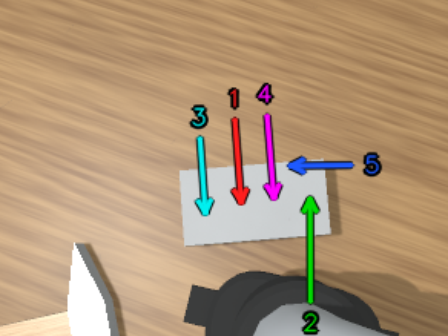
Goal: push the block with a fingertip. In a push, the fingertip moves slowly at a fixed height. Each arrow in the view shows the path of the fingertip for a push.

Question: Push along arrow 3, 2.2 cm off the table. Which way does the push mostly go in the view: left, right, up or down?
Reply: down

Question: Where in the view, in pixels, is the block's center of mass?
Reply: (255, 203)

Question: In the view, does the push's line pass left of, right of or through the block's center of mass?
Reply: Left of it

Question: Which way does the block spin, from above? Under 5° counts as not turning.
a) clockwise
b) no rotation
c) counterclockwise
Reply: c
